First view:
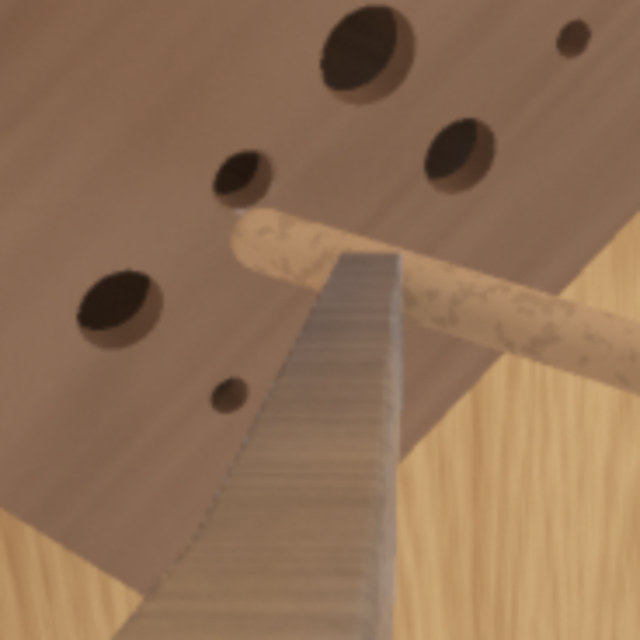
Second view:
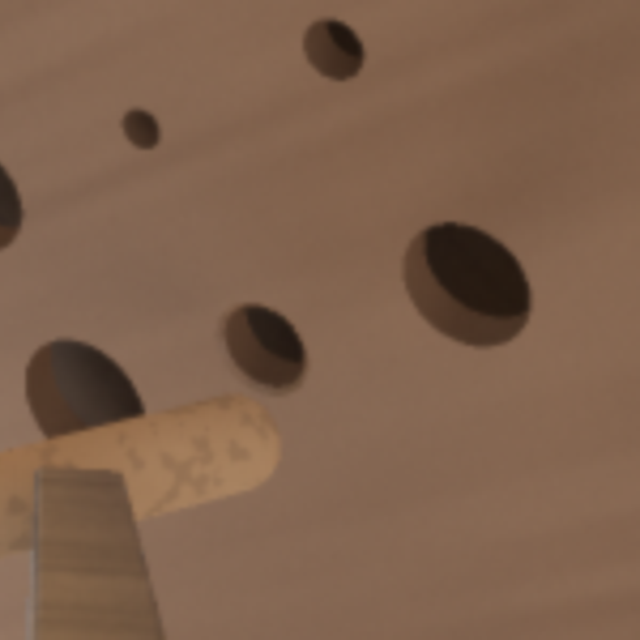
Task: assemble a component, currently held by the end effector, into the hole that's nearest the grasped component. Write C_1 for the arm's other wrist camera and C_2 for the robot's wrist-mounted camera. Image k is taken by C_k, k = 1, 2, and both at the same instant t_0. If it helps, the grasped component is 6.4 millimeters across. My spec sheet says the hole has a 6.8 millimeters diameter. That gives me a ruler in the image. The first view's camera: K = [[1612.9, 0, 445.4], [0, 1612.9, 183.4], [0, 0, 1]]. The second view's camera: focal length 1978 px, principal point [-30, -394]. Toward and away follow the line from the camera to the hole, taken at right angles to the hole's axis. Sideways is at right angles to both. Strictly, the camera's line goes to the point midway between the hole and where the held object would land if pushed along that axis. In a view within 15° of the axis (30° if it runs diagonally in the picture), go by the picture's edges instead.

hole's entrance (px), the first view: [245, 182]
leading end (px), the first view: [236, 231]
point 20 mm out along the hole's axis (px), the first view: [327, 265]
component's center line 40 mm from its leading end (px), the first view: [599, 346]
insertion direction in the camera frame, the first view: [-0.49, -0.41, 0.77]
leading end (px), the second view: [272, 432]
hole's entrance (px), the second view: [261, 349]
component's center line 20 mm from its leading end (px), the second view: [25, 498]
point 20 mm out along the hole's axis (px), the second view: [140, 495]
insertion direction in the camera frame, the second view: [0.54, -0.20, 0.82]
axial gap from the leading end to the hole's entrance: 9.0 mm
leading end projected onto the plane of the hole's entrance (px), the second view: [321, 368]
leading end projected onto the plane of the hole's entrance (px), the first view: [203, 195]

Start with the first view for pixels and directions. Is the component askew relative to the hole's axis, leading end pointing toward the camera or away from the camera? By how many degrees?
toward, 21°

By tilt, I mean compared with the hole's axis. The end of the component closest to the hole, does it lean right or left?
It leans left.

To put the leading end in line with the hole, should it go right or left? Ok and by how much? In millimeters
right, 4.2 mm

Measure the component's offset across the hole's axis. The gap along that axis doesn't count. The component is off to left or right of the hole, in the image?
Left

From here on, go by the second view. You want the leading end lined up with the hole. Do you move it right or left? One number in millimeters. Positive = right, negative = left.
-4.2
